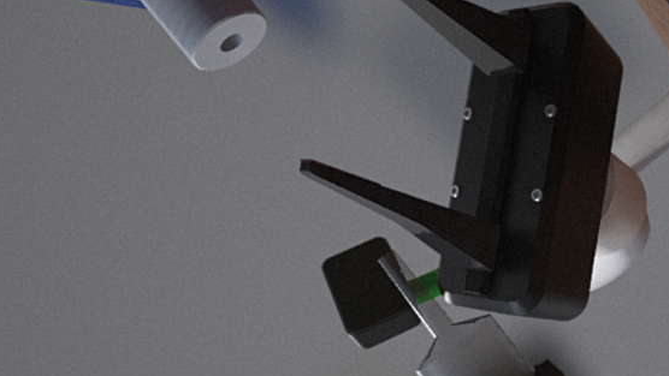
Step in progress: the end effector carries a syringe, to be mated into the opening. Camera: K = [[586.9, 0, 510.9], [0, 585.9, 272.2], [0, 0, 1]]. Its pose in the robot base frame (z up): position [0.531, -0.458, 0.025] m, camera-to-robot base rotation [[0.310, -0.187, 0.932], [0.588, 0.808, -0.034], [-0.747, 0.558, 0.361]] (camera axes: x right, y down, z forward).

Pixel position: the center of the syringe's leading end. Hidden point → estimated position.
(386, 255)
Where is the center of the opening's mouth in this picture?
(231, 42)
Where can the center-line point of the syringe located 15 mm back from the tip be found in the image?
(430, 312)
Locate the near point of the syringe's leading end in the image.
(385, 254)
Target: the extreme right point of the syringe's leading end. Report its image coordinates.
(393, 249)
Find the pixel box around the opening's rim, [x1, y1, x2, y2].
[220, 33, 243, 52]
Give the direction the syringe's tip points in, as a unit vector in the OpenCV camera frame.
[-0.61, -0.79, -0.03]
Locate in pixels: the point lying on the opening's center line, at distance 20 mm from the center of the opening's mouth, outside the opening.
(295, 119)
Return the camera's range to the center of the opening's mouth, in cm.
14.3 cm
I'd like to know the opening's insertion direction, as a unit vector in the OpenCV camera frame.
[-0.62, -0.78, -0.09]
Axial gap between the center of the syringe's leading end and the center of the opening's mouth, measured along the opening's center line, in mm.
54.2 mm
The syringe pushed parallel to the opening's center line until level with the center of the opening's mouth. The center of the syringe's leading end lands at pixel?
(209, 41)
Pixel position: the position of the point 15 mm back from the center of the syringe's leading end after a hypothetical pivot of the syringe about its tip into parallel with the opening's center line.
(432, 311)
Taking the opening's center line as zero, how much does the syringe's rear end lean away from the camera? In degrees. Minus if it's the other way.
-3
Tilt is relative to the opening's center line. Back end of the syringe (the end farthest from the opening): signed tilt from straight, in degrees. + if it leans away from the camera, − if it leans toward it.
-3°
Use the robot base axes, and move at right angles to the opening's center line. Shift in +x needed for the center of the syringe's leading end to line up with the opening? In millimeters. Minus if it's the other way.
+6.3
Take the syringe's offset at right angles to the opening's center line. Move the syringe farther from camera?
Yes
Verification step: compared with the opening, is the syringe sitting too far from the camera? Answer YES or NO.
NO
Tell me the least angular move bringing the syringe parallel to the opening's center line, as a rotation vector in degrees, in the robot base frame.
[0, 0, -3]
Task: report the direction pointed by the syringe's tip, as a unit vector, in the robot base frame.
[-0.07, -1.00, 0.00]
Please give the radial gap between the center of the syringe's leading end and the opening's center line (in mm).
6.4
